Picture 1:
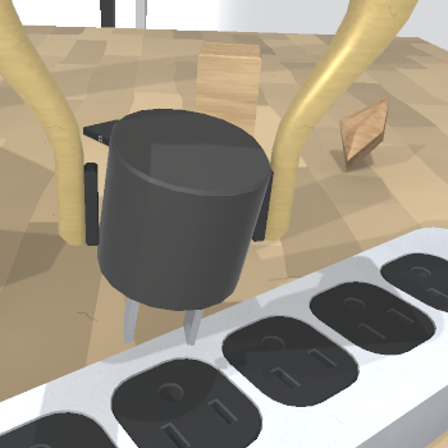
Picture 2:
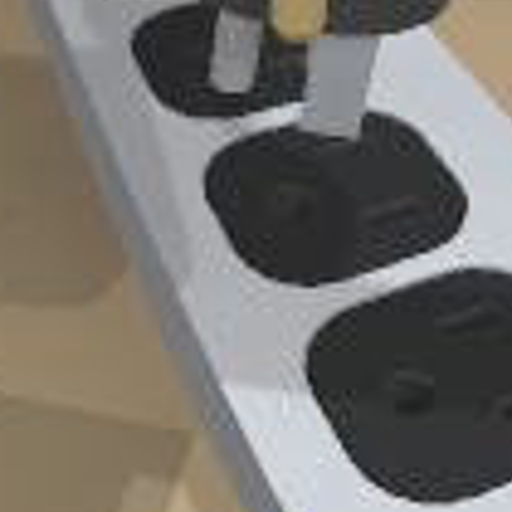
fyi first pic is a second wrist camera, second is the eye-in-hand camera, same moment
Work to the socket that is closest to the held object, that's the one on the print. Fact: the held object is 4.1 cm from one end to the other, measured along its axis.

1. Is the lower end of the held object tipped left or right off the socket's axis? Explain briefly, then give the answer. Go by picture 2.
Lower end at [283, 92]
10 mm back along its center line: [297, 15]
If it were straight, that would be at [284, 19]
The difference has a component of 12.8 px right
At about 9.47 px/mm, that's 12.8 / 9.47 = 1.4 mm
Its top leans asin(1.4 / 10) = 8° that way, so its lower end points left
Answer: left
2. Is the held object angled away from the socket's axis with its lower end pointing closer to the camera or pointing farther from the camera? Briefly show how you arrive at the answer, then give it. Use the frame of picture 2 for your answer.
If it were straight, the held object would be seen about 50° from end-on
It's seen about 57° from end-on
Its top leans 57 - 50 = 7° farther from the camera, so its lower end points closer to the camera
Answer: closer
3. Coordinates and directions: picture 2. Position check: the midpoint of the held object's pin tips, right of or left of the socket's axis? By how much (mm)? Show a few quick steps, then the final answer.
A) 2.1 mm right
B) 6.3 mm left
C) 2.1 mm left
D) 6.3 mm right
Lower end at [283, 92], socket at [333, 189]
Gap along the axis ≈ 21.1 mm
Pushed straight in, it lands at [282, 223]
Its miss has a component of 50.7 px left
Scale that way ≈ 8.04 px/mm
Offset = 50.7 / 8.04 = 6.3 mm
Answer: B
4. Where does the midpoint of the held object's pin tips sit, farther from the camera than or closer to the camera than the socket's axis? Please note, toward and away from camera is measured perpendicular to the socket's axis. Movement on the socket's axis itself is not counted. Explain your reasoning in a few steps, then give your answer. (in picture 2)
Picture 2: lower end at [283, 92], socket at [333, 189]
Picture 1: lower end at [155, 316], socket at [185, 408]
Let g be the gap along the axis, d the offset away from picture 2's camera, and s the offset to the right in picture 2
s ≈ -6.3 mm
In picture 2 it looks 10.4 mm out along the axis: 0.71 g + 0.71 d + 0.02 s = 10.4
In picture 1 it looks -7.4 mm across the axis (right is positive): 0.98 d + 0.22 s = -7.4
Solving: g = 21.0 mm, d = -6.1 mm
Answer: closer
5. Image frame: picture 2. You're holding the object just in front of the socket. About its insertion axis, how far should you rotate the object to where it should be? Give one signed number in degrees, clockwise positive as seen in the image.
-28°
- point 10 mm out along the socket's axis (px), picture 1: [187, 374]
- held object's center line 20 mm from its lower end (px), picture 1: [171, 241]
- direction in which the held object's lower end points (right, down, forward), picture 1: [-0.17, 0.82, 0.55]
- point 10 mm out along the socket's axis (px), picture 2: [337, 131]
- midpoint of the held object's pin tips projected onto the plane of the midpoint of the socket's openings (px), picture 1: [154, 390]
